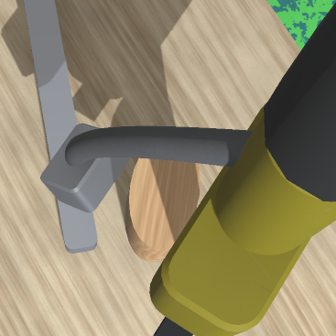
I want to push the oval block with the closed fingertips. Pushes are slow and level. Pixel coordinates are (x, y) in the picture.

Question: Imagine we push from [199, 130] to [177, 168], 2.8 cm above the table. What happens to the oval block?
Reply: It slides along with almost no turn.
